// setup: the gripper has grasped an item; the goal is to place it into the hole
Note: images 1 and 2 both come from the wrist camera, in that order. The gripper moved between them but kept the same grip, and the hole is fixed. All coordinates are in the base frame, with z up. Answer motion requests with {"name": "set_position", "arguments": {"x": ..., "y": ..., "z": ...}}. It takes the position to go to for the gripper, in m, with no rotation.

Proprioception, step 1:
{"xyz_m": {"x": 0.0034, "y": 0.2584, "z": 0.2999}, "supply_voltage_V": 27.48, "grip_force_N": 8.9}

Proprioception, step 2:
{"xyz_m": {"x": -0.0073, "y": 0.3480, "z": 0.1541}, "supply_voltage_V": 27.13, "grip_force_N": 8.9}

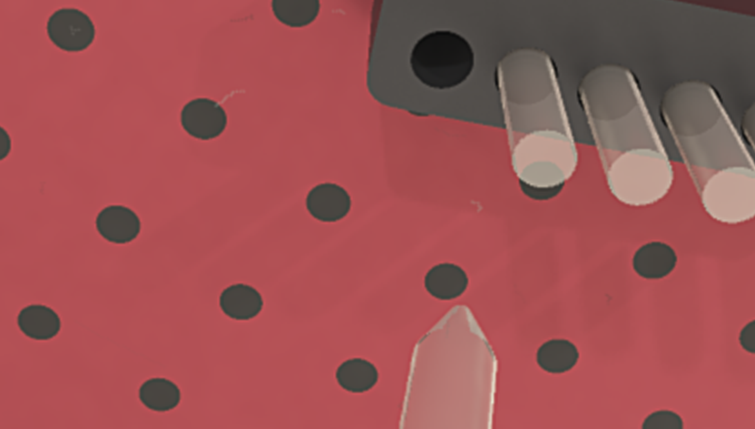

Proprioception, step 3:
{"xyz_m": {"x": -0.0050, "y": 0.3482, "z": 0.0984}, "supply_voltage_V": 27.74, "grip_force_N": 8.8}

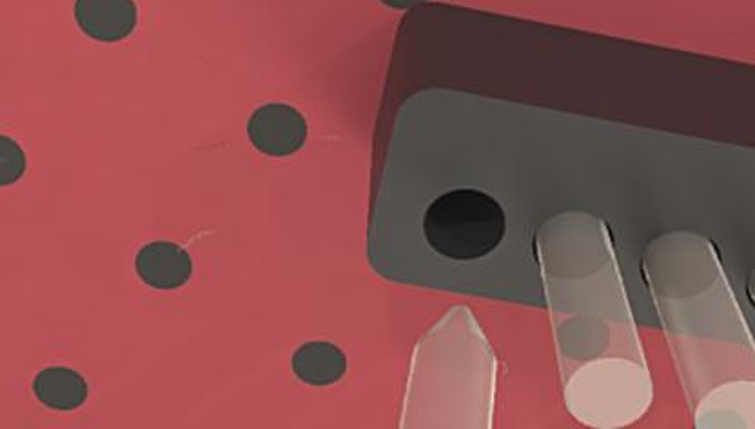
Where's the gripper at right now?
{"x": -0.0050, "y": 0.3482, "z": 0.0984}
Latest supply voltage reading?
27.74 V
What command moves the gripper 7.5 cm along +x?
{"name": "set_position", "arguments": {"x": 0.0700, "y": 0.3482, "z": 0.0984}}
